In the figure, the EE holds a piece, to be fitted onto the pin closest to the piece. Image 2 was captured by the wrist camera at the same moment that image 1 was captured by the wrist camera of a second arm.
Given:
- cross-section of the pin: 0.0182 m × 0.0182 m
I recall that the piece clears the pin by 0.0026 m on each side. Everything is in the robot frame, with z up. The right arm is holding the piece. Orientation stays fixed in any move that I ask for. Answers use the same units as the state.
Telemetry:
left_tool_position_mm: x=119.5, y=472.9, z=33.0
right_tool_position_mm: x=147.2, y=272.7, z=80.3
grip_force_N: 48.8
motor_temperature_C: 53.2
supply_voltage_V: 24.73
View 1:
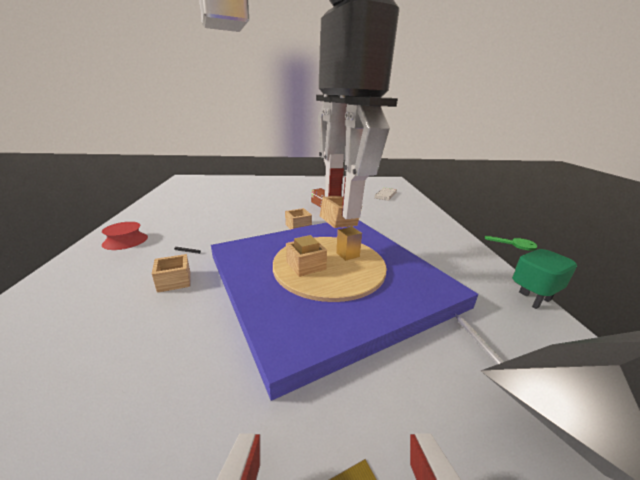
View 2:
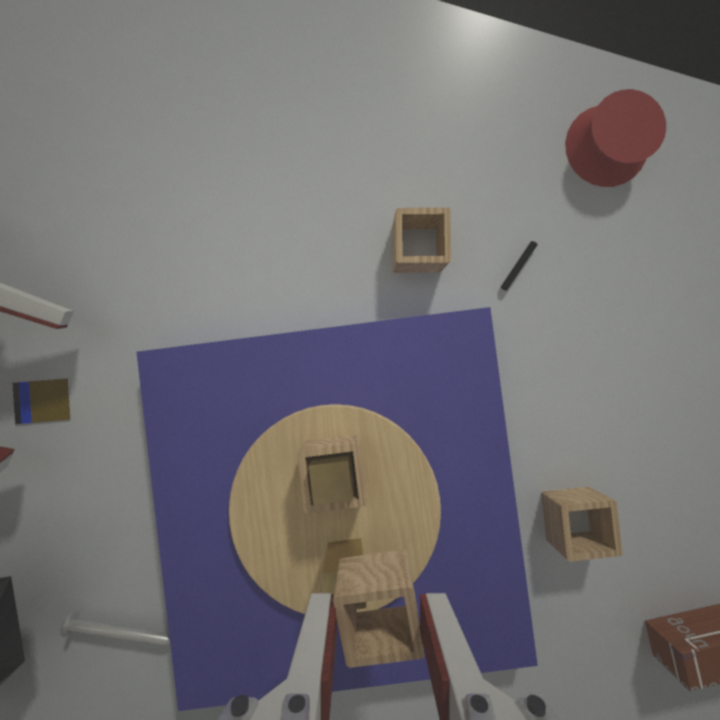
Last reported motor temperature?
53.2 C
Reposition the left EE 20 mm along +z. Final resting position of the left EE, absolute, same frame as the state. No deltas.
x=119.5, y=472.9, z=53.0
